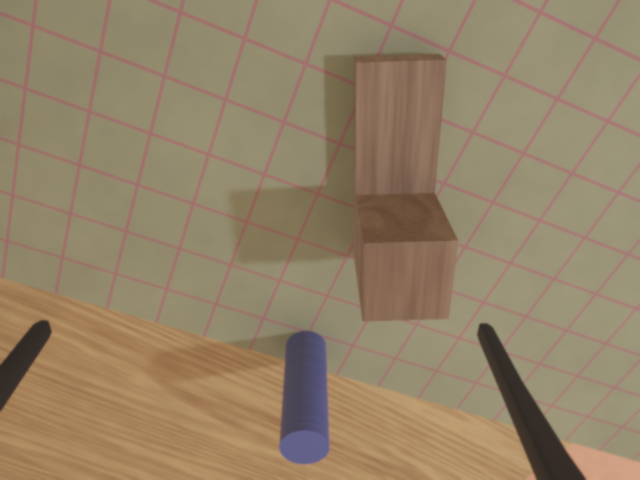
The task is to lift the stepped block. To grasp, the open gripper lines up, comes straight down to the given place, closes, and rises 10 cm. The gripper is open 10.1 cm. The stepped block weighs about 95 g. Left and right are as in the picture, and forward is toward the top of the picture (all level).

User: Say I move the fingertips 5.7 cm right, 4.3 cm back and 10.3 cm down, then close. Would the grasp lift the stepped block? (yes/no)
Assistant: yes
